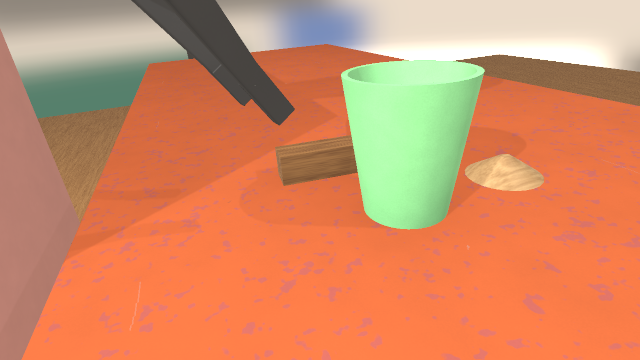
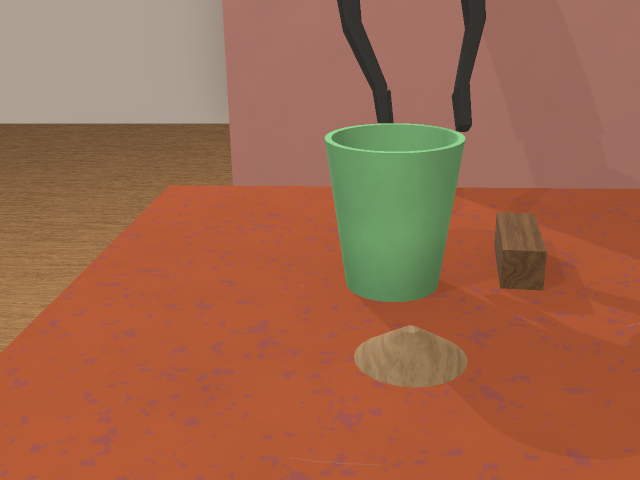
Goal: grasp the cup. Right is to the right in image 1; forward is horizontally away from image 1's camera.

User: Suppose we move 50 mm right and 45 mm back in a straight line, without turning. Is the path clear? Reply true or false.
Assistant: true
